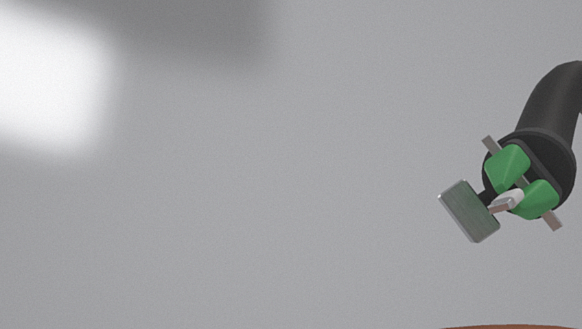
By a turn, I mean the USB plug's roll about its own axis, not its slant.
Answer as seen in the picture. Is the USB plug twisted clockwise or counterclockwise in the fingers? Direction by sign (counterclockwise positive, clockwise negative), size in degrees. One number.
-17
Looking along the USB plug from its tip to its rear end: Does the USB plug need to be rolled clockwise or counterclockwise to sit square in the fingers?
counterclockwise
